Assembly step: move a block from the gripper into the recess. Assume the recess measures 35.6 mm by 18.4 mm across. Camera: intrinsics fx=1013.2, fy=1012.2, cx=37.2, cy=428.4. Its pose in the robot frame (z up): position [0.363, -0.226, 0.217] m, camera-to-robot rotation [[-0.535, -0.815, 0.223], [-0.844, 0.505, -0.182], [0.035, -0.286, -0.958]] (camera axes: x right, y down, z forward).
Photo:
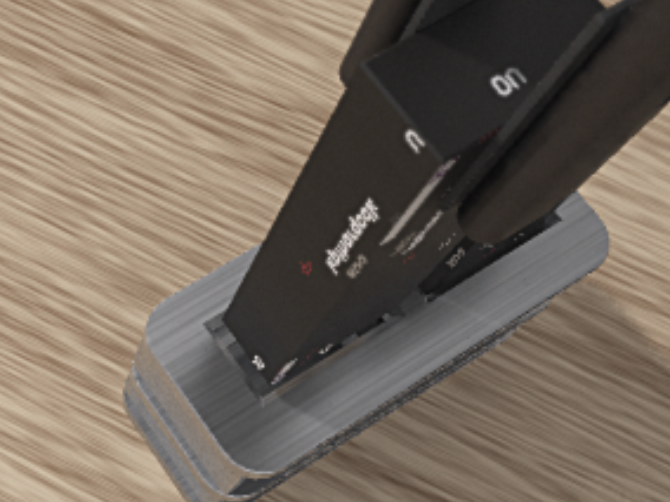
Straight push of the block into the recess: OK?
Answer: Yes. It's lined up and straight, so guide it straight in.

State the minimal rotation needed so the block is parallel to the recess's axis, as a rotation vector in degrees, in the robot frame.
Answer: [0, 0, 0]

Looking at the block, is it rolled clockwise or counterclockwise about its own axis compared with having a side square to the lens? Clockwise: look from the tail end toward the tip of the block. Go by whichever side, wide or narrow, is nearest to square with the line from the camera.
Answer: Clockwise

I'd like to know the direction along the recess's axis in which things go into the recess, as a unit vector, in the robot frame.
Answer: [0.00, 0.00, -1.00]

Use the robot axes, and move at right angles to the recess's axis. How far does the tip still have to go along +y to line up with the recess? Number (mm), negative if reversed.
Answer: 0.0
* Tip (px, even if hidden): [310, 313]
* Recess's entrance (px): [305, 320]
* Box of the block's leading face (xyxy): [223, 246, 395, 383]
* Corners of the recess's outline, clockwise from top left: [215, 326], [344, 249], [394, 313], [264, 394]
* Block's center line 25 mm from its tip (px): [348, 262]
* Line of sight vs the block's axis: 29 degrees
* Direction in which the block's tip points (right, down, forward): [-0.04, 0.29, 0.96]
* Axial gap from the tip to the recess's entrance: 3.6 mm
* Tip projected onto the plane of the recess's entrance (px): [305, 319]
